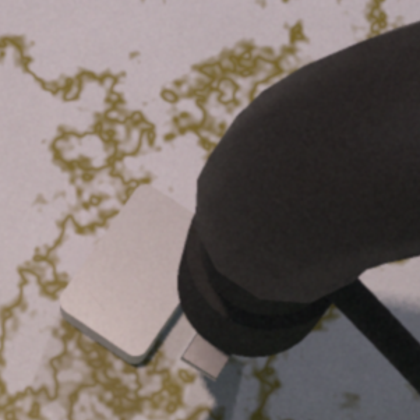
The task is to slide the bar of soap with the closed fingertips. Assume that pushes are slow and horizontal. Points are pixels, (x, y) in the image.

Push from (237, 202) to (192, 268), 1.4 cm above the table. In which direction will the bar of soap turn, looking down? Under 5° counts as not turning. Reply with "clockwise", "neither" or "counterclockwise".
clockwise
